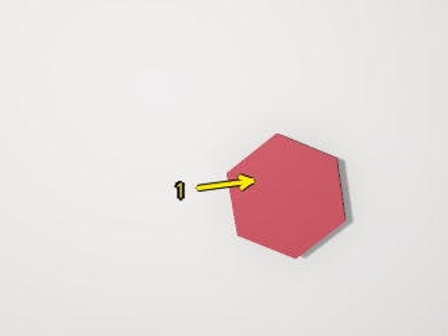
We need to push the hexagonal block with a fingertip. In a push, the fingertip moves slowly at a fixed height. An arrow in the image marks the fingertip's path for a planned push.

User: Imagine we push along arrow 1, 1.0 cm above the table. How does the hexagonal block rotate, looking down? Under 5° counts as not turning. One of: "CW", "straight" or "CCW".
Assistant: CW
